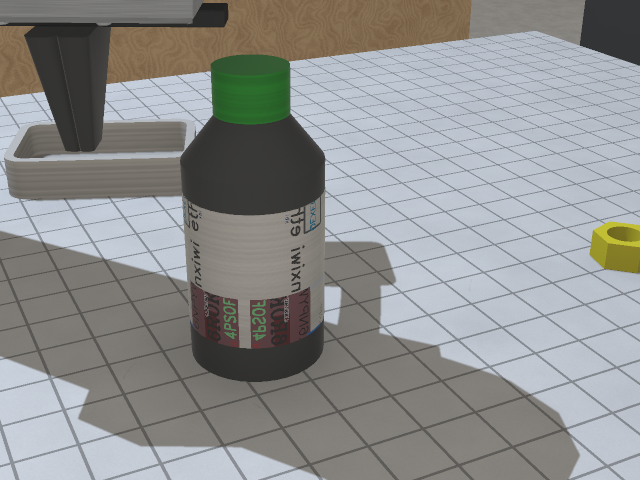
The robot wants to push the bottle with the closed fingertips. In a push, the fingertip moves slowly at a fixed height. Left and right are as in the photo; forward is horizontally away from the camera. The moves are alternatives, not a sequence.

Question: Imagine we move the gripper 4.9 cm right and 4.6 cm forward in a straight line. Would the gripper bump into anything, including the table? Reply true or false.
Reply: false

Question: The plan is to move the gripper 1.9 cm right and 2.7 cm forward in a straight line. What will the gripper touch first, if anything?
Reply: Nothing

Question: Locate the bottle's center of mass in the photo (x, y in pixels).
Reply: (255, 236)
